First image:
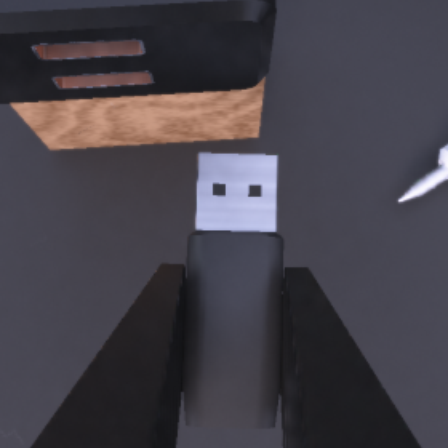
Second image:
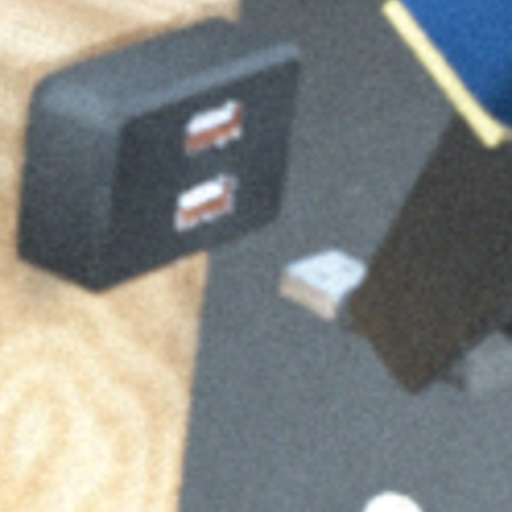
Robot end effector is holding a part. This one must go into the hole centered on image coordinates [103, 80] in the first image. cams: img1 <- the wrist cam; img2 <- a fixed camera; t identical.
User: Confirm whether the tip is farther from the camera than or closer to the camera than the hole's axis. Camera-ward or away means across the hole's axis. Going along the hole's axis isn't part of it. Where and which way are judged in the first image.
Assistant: farther
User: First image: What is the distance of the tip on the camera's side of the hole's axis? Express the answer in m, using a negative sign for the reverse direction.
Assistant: -0.0133
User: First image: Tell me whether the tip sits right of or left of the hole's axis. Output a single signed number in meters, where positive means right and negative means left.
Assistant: 0.0188
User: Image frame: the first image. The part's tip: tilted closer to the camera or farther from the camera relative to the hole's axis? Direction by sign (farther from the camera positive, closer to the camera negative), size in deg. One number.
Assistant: -1.4
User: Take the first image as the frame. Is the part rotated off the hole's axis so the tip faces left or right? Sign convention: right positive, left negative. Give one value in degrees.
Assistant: 5.2
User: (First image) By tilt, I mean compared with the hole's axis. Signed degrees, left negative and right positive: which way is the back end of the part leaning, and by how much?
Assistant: -5.2°
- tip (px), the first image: (238, 155)
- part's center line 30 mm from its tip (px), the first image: (232, 358)
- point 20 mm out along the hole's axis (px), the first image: (108, 224)
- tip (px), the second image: (306, 271)
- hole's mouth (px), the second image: (205, 202)
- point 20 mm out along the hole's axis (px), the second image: (305, 245)
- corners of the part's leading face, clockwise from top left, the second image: (283, 267), (333, 250), (329, 275), (279, 292)
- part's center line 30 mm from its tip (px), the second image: (448, 345)
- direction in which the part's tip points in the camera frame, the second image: [-0.62, -0.37, 0.69]
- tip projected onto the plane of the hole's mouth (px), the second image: (264, 253)
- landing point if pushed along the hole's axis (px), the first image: (234, 100)
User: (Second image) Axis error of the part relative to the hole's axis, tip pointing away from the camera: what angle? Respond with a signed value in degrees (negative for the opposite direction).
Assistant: 4.1
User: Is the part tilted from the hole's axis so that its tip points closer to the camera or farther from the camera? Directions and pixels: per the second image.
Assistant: farther
